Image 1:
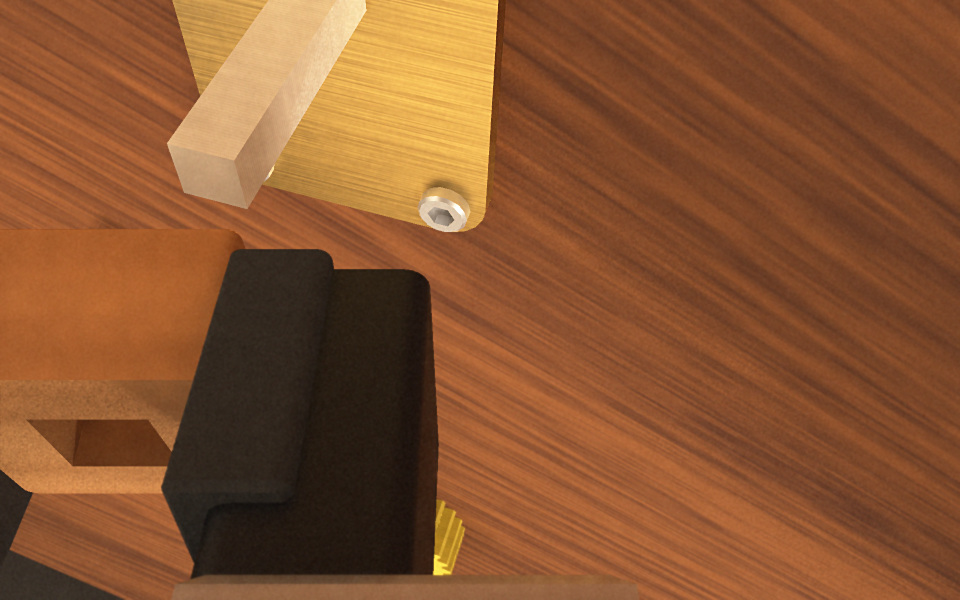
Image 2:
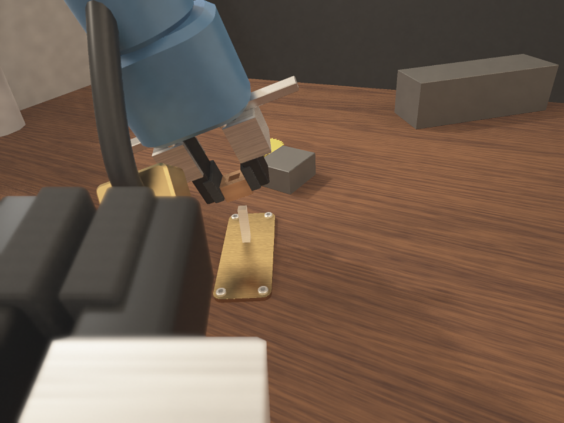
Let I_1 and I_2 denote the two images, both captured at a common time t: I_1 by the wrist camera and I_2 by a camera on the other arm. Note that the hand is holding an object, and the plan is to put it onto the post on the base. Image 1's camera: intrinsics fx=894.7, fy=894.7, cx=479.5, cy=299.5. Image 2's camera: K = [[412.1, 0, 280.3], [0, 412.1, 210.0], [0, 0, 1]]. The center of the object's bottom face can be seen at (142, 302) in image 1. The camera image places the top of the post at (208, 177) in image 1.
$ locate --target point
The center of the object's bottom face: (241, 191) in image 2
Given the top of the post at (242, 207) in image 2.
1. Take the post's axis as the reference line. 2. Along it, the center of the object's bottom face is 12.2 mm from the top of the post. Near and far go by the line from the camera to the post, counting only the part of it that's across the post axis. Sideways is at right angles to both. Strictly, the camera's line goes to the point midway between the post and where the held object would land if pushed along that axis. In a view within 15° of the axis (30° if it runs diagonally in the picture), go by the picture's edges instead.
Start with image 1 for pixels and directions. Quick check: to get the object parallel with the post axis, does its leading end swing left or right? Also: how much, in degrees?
16 degrees right

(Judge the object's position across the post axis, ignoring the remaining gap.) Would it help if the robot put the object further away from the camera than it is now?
No

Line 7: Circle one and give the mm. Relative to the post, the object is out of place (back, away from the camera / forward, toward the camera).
Back, away from the camera, 2.7 mm

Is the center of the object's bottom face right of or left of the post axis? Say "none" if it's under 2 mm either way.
none

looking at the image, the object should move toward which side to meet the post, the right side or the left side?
the left side

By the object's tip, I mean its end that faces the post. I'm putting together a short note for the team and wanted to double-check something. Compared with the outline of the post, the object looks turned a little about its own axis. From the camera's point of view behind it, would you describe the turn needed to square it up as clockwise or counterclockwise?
Clockwise

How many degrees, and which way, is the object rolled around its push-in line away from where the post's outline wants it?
2° counterclockwise.

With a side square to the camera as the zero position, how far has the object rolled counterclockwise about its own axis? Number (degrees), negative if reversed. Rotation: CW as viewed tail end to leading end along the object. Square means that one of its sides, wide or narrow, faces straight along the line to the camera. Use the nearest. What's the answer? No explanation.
24
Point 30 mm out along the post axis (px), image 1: (9, 482)
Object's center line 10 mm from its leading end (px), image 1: (115, 412)
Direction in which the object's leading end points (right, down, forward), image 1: [0.00, -0.84, 0.54]
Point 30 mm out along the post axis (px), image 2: (236, 172)
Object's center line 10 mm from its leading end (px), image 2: (235, 180)
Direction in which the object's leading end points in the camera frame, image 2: [0.35, 0.81, 0.47]
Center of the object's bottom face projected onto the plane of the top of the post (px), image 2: (243, 205)
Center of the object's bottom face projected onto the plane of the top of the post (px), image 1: (209, 197)
